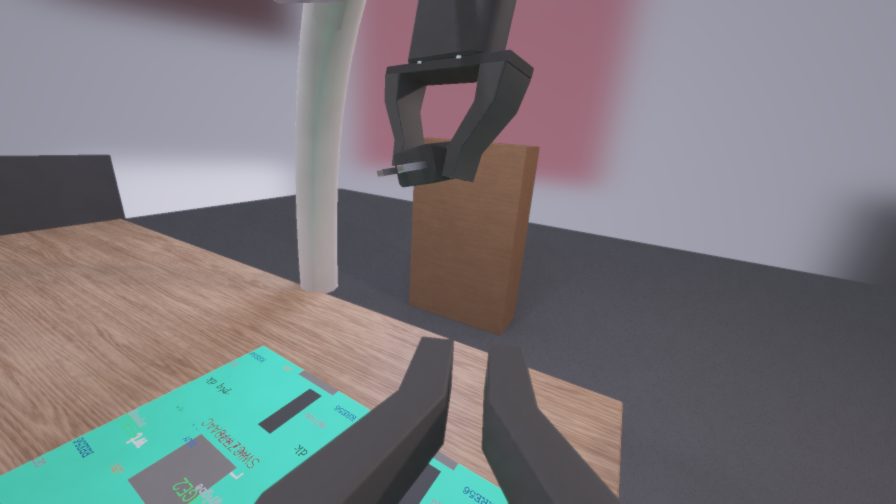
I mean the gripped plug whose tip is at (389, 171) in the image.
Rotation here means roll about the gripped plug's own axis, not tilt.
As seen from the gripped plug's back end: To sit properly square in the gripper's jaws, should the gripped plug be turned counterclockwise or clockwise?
Counterclockwise

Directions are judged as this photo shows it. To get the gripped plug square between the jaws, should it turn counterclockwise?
No

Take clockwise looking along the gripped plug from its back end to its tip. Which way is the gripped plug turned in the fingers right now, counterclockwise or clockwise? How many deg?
14° clockwise
